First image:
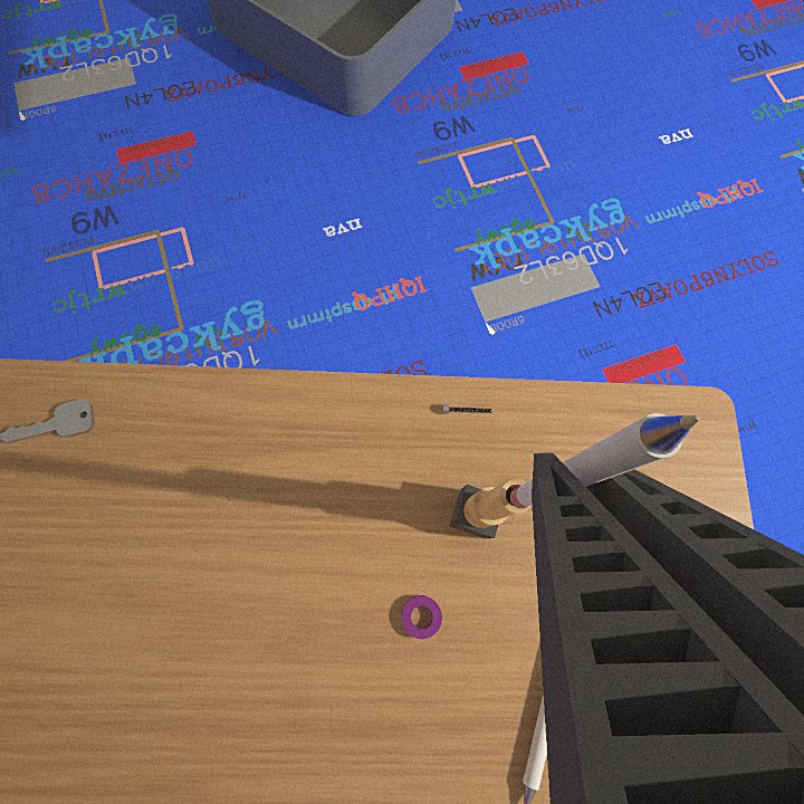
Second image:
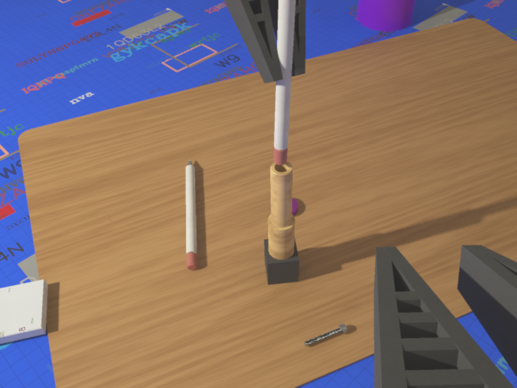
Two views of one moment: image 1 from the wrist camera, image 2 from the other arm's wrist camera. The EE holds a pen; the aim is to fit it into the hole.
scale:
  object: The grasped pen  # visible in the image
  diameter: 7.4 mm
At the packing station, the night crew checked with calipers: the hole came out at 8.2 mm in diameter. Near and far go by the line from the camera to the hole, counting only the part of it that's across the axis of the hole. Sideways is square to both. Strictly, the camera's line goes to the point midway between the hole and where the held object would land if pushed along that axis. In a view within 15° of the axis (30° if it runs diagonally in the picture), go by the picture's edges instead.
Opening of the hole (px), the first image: (516, 495)
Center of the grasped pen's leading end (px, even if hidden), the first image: (519, 498)
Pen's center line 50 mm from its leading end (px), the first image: (562, 479)
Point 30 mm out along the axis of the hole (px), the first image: (541, 485)
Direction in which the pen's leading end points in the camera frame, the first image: [0.00, 0.28, 0.96]
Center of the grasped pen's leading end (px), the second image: (280, 162)
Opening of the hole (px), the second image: (281, 167)
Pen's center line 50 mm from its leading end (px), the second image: (283, 83)
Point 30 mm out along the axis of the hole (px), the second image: (281, 123)
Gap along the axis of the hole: 3.0 mm
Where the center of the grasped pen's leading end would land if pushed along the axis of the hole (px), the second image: (280, 166)
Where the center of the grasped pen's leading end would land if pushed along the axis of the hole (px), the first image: (517, 499)
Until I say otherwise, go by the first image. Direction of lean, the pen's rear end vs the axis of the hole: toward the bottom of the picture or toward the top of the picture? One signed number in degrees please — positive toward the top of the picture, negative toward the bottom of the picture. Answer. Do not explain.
+1
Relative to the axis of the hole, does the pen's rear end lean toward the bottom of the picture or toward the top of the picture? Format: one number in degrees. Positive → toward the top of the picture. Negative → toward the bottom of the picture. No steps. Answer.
+1
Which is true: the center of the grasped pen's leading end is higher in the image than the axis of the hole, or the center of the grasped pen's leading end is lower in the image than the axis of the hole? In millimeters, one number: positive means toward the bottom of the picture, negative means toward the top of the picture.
+1.3
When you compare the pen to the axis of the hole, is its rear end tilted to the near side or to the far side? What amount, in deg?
Near side, 2°
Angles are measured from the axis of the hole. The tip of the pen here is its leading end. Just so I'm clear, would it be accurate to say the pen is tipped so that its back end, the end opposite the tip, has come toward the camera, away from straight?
Yes
